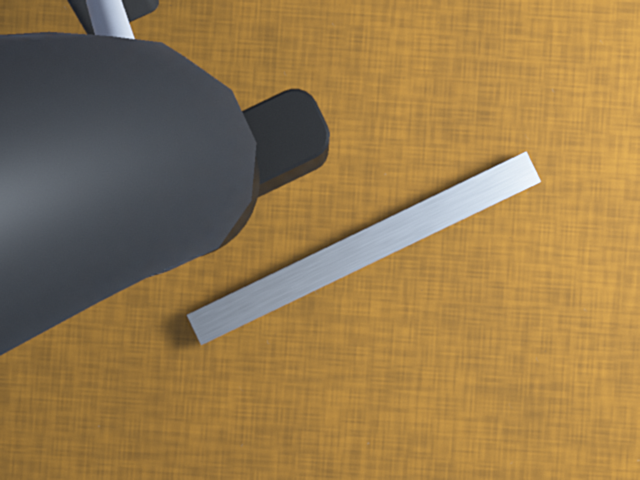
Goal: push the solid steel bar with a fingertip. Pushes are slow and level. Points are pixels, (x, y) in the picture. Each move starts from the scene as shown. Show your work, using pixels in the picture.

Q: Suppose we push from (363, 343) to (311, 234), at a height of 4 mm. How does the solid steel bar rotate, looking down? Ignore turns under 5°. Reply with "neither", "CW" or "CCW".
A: Center of mass: (363, 248)
Looking along the push, its line passes 23 mm left of the center of mass.
Pushing on the left turns it clockwise.
Answer: CW

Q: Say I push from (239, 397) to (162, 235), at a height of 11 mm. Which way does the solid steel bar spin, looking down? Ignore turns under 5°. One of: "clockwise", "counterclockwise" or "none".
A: Center of mass: (363, 248)
Looking along the push, its line passes 99 mm left of the center of mass.
Pushing on the left turns it clockwise.
Answer: clockwise

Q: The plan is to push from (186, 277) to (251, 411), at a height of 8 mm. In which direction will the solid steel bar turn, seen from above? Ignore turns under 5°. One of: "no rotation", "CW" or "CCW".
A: Center of mass: (363, 248)
Looking along the push, its line passes 97 mm right of the center of mass.
Pushing on the right turns it counterclockwise.
Answer: CCW

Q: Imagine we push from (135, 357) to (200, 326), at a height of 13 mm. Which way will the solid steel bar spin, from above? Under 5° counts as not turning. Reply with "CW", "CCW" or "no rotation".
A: Center of mass: (363, 248)
The line of the push goes through the center of mass.
That leaves almost no lever to turn it.
Answer: no rotation

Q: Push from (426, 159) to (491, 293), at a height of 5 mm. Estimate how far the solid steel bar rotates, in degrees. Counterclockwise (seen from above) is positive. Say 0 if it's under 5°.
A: Center of mass: (363, 248)
Looking along the push, its line passes 55 mm left of the center of mass.
Pushing on the left turns it clockwise.
Answer: -32

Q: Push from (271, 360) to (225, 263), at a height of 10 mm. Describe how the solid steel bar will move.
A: Center of mass: (363, 248)
Looking along the push, its line passes 74 mm left of the center of mass.
Pushing on the left turns it clockwise.
Answer: It slides, and turns clockwise by about 20° (seen from above).

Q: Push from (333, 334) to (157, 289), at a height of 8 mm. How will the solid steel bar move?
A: Center of mass: (363, 248)
Looking along the push, its line passes 51 mm left of the center of mass.
Pushing on the left turns it clockwise.
Answer: It slides, and turns clockwise by about 15° (seen from above).
